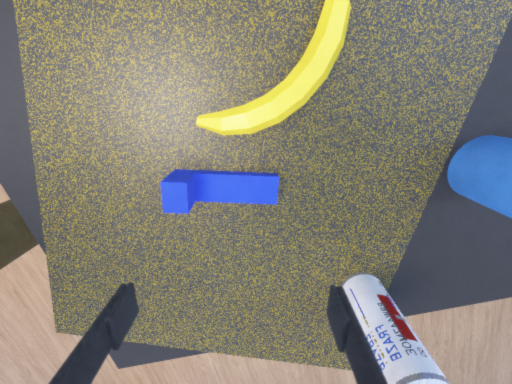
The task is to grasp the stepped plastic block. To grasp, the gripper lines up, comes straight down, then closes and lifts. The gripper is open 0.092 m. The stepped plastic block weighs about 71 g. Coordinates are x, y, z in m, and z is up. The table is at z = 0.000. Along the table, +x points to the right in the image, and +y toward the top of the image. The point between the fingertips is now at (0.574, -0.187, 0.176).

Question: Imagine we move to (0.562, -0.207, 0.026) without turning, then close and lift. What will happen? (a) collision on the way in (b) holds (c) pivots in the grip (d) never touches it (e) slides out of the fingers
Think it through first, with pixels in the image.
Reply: Open fingertips: (191, 208) and (277, 209)
Their height above the table: 0.026 m
Way in: a finger hits the stepped plastic block at (185, 213).
Answer: a
